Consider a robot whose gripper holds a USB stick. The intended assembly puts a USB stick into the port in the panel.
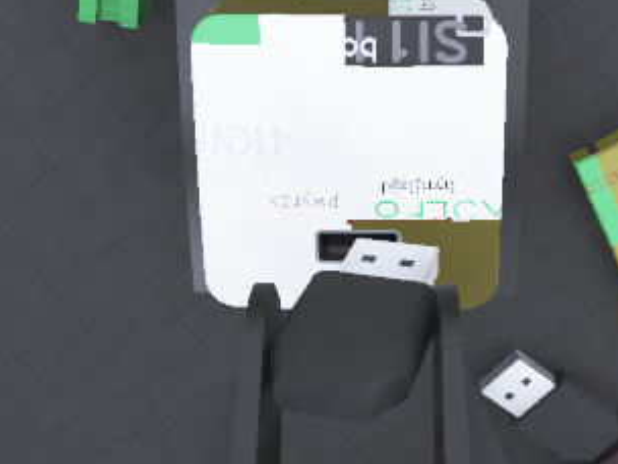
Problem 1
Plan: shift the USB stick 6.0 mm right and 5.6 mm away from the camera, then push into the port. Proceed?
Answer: No. That move goes the wrong way. Swing the USB stick's back end 14 degrees right and 3 degrees towards the camera, pivoting on its tip. Shift the USB stick 6.0 mm left and 5.6 mm away from the camera. Then guide it straight in.
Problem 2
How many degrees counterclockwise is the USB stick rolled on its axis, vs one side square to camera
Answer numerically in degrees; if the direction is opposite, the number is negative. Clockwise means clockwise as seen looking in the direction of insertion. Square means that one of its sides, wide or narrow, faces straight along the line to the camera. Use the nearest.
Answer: +23
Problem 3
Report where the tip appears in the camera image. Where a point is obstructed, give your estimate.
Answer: (397, 255)
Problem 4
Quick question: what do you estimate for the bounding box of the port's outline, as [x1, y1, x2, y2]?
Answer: [318, 232, 397, 261]
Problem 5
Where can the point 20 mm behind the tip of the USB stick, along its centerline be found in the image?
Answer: (358, 330)
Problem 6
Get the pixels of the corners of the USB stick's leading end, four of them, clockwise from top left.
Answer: (357, 236), (439, 246), (438, 273), (357, 263)
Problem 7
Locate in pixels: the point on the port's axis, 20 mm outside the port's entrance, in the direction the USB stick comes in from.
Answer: (353, 311)
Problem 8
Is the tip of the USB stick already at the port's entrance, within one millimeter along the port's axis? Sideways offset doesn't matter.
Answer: No
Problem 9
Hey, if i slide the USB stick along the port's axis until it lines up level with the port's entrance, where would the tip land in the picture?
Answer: (396, 216)
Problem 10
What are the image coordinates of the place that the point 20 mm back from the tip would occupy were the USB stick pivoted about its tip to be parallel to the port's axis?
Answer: (399, 328)
